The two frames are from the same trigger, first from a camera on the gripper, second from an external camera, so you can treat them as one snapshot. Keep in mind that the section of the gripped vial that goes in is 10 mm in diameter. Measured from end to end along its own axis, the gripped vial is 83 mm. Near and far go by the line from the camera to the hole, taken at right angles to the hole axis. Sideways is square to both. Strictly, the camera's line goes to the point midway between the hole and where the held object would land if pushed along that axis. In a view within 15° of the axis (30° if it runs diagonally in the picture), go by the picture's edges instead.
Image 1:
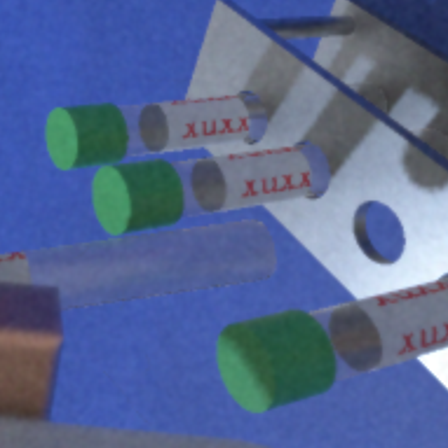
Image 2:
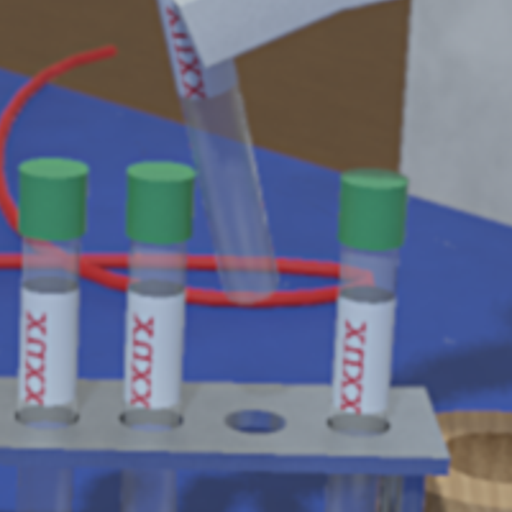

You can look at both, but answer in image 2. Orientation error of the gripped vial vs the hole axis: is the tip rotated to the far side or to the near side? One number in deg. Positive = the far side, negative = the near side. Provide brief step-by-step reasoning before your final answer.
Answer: If it were straight, the gripped vial would be seen about 71° from end-on
It's seen about 59° from end-on
Its back end leans 71 - 59 = 12° to the near side, so its tip points to the far side
=> 12
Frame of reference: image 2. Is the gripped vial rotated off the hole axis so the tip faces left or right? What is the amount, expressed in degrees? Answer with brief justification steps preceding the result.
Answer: Tip at (252, 289)
30 mm back along its center line: (219, 140)
If it were straight, that would be at (260, 124)
The difference has a component of 39.5 px left
At about 5.83 px/mm, that's 39.5 / 5.83 = 6.8 mm
Its back end leans asin(6.8 / 30) = 13° that way, so its tip points right
=> 13 degrees right
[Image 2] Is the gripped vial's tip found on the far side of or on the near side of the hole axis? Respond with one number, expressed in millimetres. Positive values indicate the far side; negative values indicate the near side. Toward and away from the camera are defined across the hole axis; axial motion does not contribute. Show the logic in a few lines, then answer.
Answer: Image 2: tip at (252, 289), hole at (255, 421)
Image 1: tip at (264, 248), hole at (378, 232)
Let g be the gap along the axis, d the offset away from image 2's camera, and s the offset to the right in image 2
s ≈ -1.8 mm
In image 2 it looks 23.1 mm out along the axis: 0.93 g + 0.38 d = 23.1
In image 1 it looks 18.3 mm out along the axis: 0.68 g - 0.59 d - 0.43 s = 18.3
Solving: g = 25.1 mm, d = -0.7 mm
=> -0.7
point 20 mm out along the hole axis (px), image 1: (294, 249)
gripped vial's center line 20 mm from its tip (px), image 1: (150, 264)
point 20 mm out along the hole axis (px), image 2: (260, 316)
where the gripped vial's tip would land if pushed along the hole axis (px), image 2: (245, 422)
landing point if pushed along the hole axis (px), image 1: (369, 227)
